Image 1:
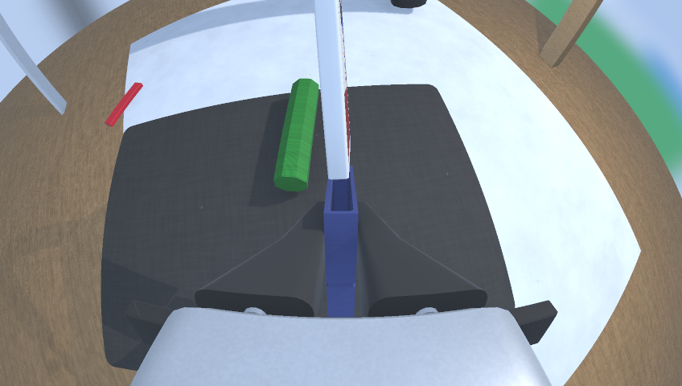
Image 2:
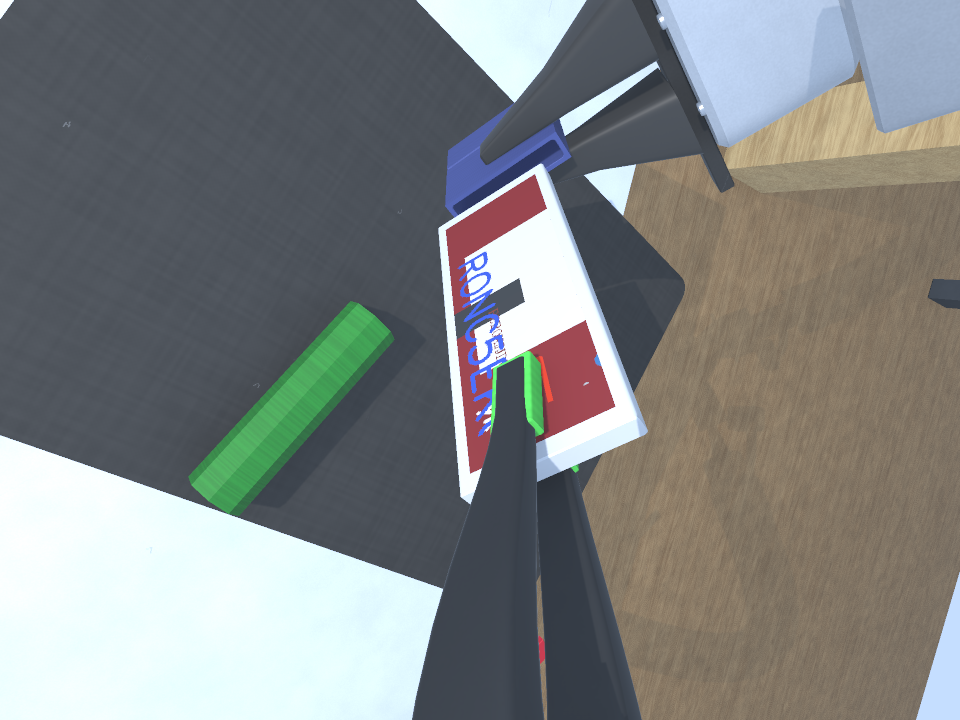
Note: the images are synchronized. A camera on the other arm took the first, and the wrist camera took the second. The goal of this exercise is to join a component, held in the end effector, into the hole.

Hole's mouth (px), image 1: [340, 184]
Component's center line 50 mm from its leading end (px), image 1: [333, 39]
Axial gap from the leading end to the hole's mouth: 9.6 mm
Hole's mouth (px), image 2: [506, 182]
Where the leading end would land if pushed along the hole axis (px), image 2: [492, 191]
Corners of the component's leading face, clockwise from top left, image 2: [438, 228], [541, 163], [549, 177], [448, 240]

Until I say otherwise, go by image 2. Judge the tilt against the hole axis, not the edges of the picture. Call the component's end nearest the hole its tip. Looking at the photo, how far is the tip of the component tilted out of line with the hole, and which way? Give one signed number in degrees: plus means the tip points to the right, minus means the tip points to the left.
-4°
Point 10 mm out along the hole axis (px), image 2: [507, 194]

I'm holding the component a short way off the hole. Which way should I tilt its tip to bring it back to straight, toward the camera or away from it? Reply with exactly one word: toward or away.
away
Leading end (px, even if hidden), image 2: [492, 203]

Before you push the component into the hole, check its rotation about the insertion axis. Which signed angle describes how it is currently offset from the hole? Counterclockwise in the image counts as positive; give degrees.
-3°

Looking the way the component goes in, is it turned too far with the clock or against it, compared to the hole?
With it
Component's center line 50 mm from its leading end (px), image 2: [510, 282]

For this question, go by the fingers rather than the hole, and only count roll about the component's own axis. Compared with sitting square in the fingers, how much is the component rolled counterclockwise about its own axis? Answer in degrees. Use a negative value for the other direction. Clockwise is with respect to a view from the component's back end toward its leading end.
-2
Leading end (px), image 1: [341, 158]

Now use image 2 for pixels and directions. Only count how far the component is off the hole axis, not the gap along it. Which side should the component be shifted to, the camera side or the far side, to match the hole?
The camera side, 3.2 mm.

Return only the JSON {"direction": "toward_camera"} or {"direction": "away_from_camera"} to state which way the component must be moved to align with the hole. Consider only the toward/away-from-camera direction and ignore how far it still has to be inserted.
{"direction": "toward_camera"}
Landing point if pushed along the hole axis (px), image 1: [341, 178]
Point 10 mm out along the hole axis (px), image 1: [340, 161]

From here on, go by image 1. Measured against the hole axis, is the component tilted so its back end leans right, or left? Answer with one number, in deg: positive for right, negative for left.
-4

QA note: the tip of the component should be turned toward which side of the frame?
Left

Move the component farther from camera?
No
